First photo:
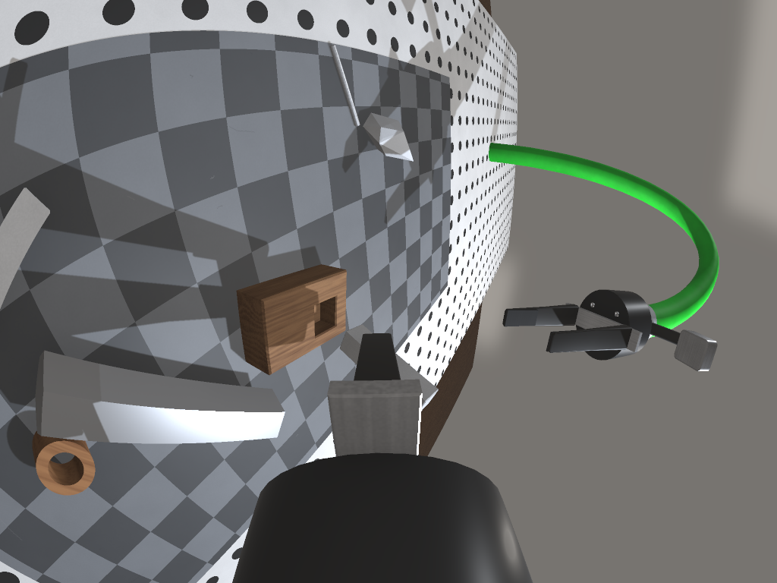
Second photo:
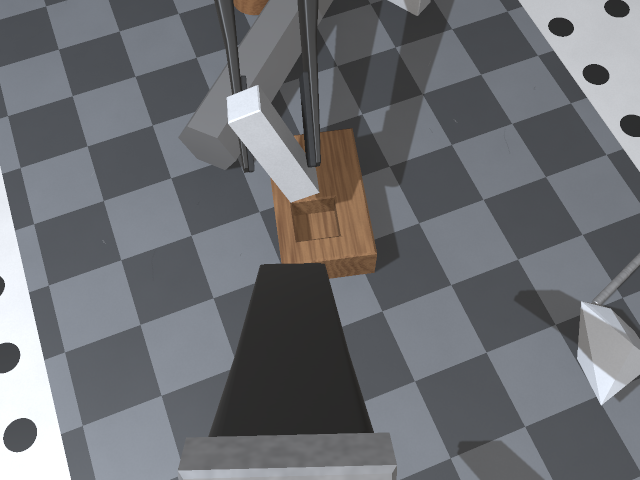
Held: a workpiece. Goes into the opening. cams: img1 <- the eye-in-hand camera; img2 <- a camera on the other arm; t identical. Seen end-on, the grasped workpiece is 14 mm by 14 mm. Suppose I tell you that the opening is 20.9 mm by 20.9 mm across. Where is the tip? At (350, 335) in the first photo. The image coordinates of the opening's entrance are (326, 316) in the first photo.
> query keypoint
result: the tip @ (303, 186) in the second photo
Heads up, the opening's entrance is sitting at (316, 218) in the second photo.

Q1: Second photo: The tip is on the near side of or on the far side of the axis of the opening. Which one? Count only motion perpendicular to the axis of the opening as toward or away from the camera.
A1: Far side
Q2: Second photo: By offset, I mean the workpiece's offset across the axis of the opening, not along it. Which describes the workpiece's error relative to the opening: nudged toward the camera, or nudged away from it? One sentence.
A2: It's nudged away from the camera.
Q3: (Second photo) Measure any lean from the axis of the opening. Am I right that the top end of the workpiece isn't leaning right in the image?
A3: Yes
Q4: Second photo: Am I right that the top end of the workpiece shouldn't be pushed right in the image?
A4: No
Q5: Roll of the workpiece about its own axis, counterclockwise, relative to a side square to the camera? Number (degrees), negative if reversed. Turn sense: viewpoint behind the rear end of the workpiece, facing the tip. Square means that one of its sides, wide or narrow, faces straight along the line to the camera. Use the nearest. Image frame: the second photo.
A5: -23
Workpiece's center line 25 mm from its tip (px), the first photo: (380, 363)
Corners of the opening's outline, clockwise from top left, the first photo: (314, 305), (336, 296), (336, 325), (315, 336)
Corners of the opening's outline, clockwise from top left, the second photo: (291, 202), (334, 196), (341, 234), (297, 240)
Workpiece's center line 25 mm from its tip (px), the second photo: (280, 154)
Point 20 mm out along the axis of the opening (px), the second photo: (315, 197)
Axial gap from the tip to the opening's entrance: 23 mm
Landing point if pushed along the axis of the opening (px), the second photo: (305, 210)
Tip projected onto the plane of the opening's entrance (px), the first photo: (321, 325)
